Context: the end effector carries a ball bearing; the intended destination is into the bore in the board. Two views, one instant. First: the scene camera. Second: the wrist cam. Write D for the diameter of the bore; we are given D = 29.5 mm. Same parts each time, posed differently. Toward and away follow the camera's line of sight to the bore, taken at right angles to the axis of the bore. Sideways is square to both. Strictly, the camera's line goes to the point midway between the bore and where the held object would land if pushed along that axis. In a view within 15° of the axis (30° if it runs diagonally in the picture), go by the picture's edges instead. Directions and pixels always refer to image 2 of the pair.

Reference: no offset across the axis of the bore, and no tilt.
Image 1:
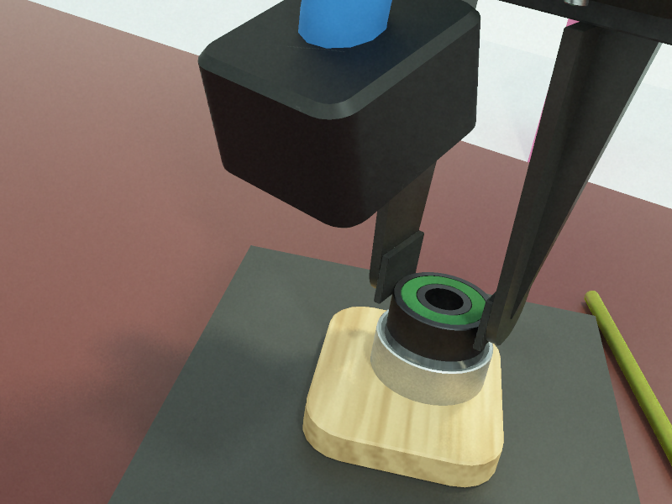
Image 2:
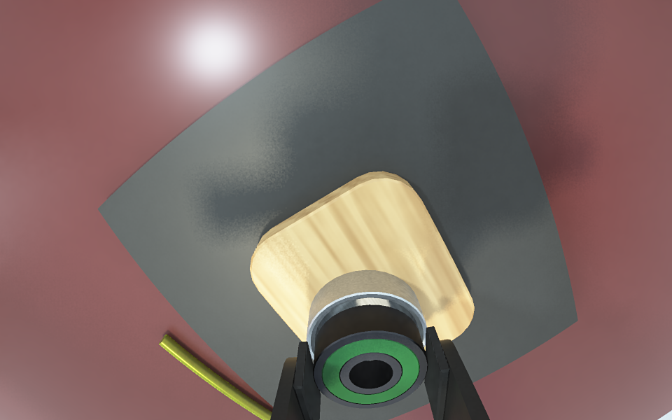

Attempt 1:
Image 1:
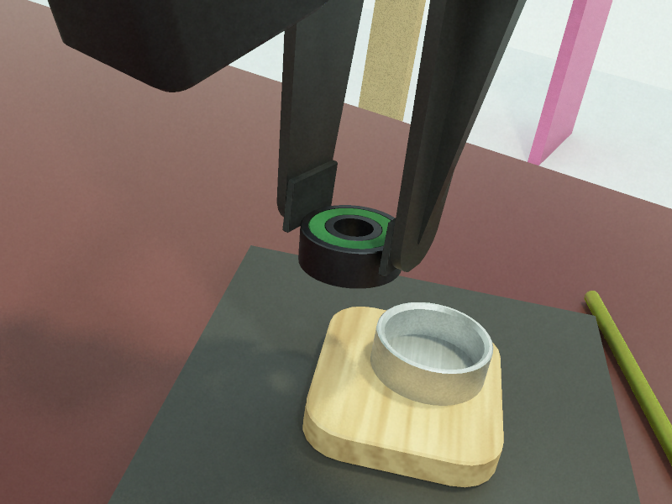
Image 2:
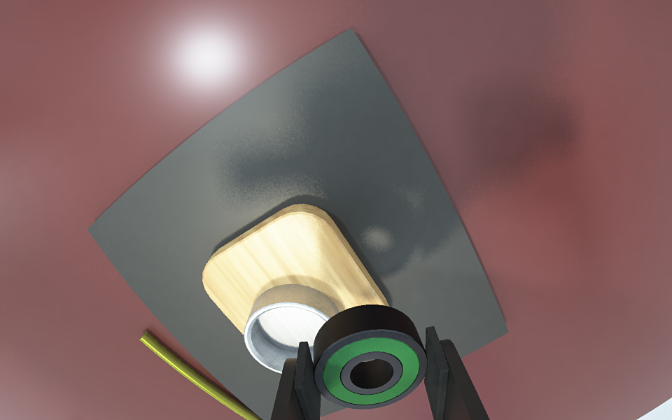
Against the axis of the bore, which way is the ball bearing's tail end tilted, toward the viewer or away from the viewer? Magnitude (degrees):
Toward, 1 deg
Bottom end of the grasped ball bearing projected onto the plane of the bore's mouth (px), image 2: [362, 308]

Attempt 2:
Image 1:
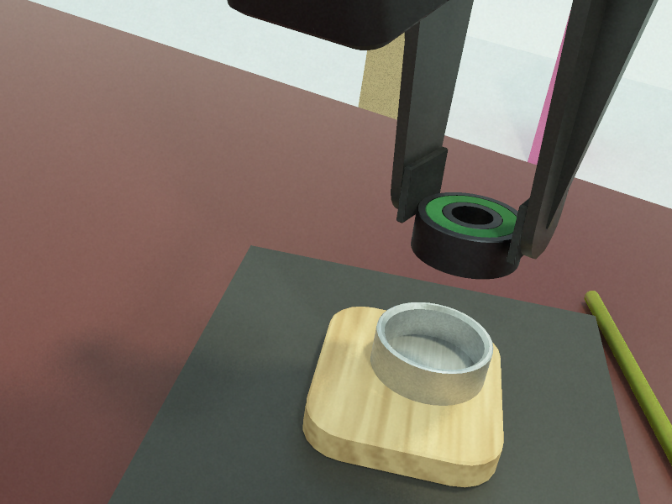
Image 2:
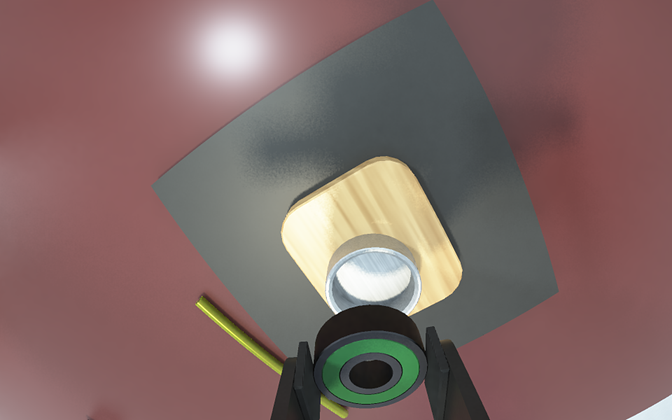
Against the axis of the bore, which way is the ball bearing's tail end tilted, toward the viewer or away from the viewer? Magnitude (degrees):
0 deg
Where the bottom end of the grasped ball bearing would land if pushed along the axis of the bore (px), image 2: [365, 288]

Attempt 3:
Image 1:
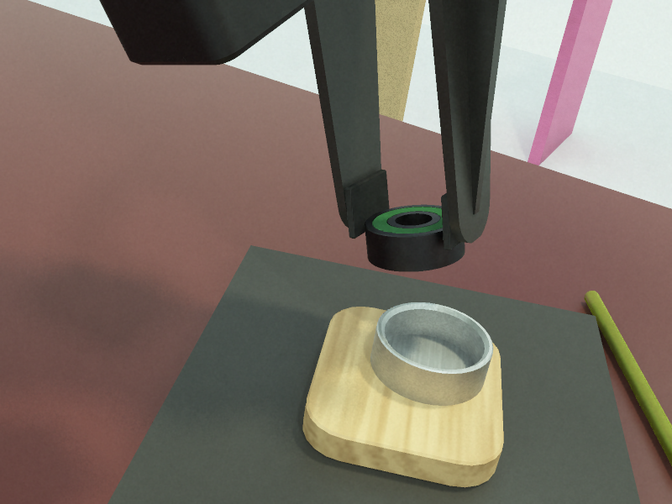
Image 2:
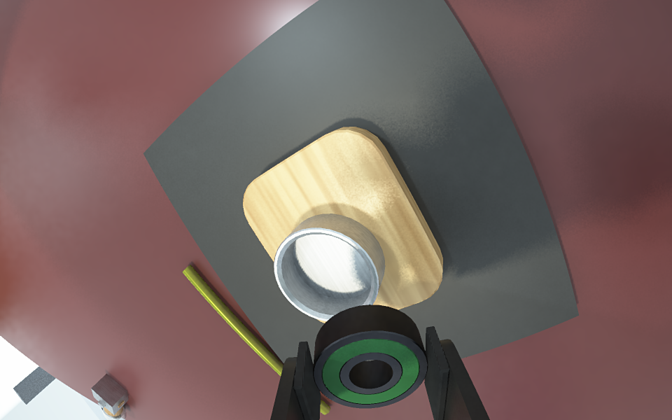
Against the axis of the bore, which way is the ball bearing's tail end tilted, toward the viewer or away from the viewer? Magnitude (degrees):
Toward, 7 deg
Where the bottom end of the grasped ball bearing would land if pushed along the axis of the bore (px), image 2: [378, 313]

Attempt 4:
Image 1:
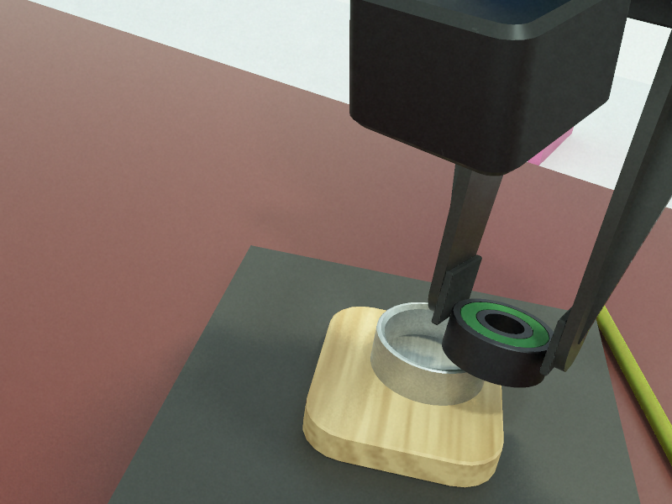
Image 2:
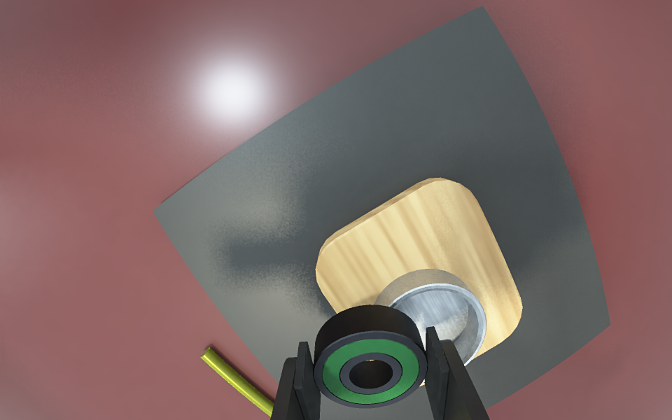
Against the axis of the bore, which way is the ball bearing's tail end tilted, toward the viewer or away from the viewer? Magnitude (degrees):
Away, 9 deg
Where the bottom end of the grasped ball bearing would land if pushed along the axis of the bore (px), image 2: [367, 341]

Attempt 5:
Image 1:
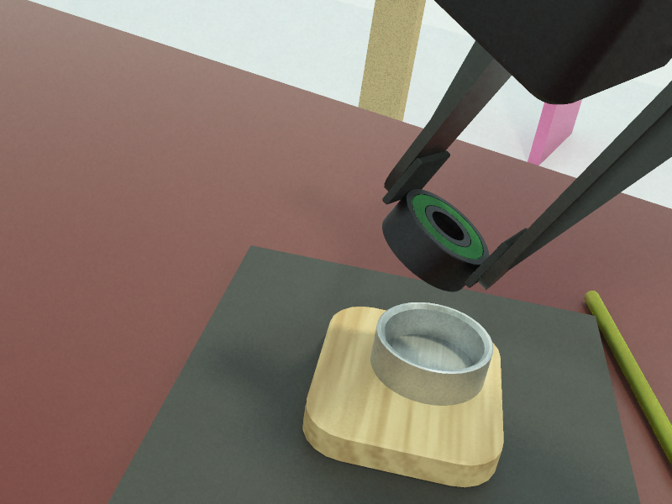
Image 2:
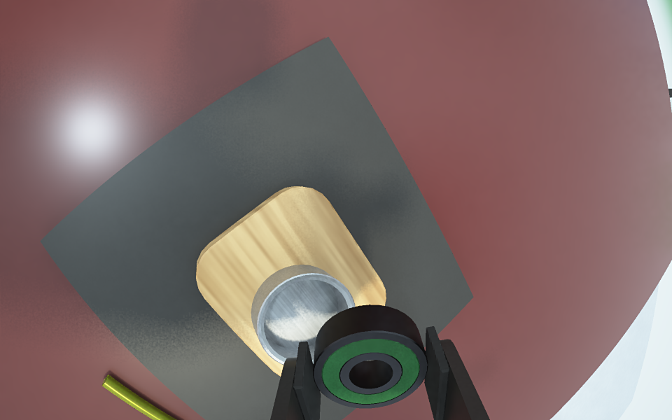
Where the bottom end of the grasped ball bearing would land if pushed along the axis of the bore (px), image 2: [335, 316]
